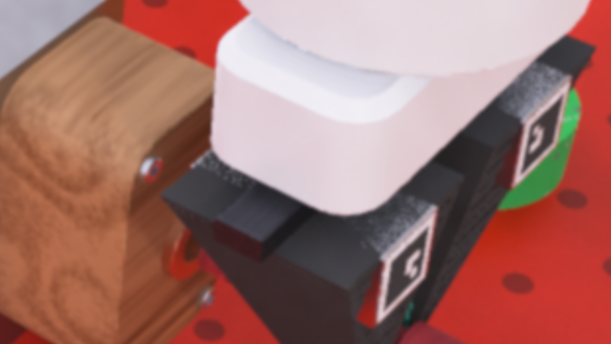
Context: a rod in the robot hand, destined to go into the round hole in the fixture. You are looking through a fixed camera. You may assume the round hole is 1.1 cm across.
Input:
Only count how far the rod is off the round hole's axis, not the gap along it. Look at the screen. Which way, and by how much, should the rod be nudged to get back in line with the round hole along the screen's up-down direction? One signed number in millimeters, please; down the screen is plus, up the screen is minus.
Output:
-0.9 mm
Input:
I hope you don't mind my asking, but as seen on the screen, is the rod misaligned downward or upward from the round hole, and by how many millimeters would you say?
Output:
Downward, 0.9 mm
